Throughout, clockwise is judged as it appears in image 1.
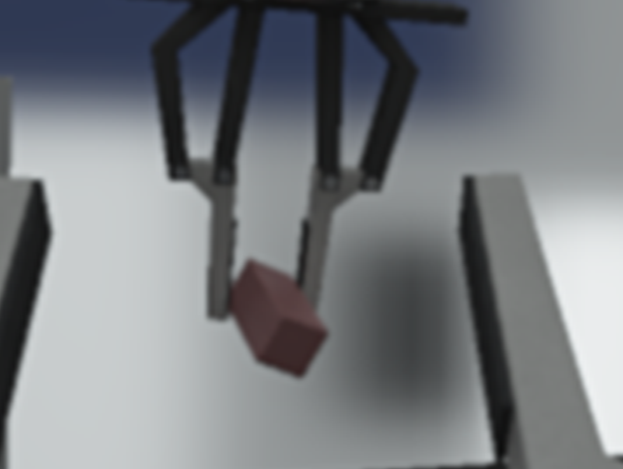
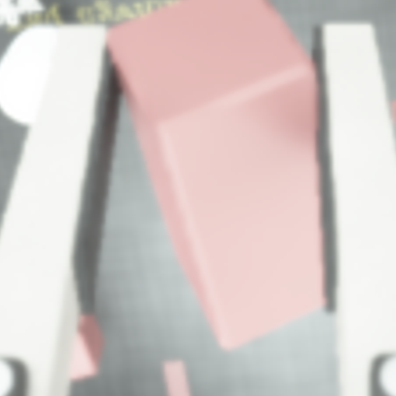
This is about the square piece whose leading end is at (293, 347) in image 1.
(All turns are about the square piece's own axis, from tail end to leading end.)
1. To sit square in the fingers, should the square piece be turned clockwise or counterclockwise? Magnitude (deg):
Counterclockwise, 24°
